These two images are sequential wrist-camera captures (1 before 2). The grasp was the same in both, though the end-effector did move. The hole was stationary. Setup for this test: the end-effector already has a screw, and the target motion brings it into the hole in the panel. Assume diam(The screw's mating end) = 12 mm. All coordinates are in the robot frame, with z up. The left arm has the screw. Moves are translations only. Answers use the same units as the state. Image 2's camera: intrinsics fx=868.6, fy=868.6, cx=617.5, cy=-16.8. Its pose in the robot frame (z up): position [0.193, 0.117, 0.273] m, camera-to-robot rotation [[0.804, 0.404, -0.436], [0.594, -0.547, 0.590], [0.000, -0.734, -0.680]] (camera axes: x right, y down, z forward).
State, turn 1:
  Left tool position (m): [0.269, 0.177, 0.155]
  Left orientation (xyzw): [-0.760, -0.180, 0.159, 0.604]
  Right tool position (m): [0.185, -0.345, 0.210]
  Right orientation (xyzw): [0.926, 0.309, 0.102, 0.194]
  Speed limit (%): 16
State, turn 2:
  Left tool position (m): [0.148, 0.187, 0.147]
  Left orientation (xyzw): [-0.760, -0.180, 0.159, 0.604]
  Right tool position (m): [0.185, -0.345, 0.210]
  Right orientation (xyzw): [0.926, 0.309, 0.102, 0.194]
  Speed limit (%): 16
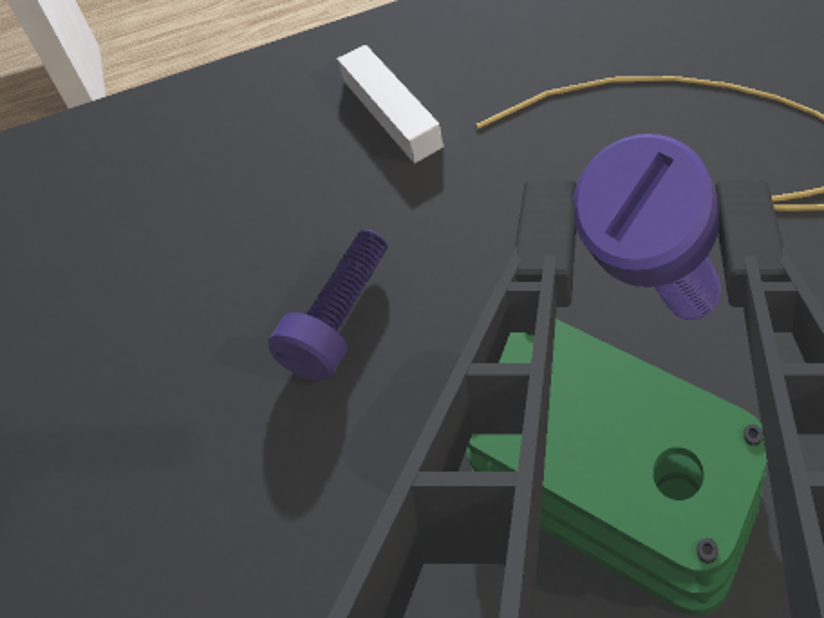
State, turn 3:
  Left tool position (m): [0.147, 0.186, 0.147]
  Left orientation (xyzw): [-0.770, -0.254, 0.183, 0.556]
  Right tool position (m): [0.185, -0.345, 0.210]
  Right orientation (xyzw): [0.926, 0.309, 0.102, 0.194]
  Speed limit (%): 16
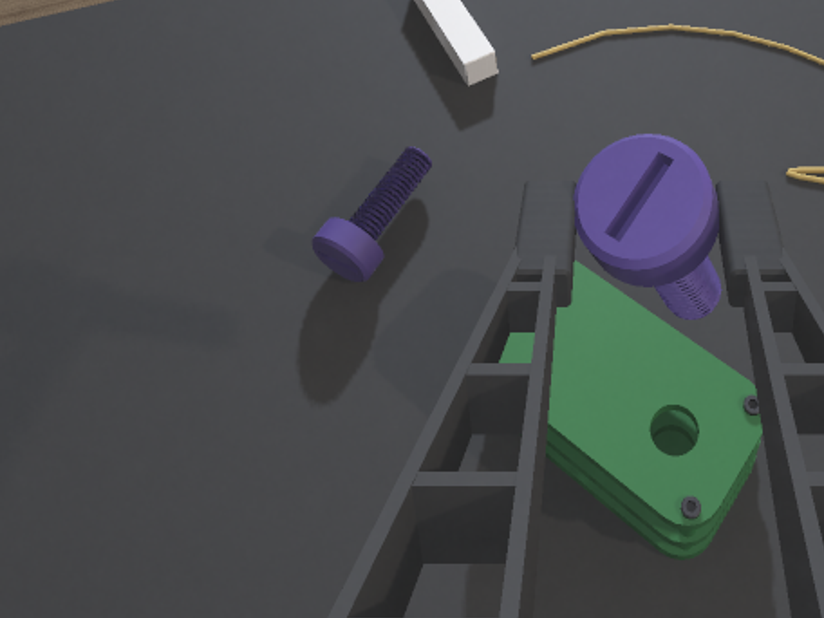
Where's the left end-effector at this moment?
[0.147, 0.186, 0.147]
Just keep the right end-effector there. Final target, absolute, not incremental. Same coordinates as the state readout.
[0.185, -0.345, 0.210]
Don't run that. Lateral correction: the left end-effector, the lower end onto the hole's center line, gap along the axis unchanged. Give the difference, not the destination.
[-0.002, 0.003, 0.000]
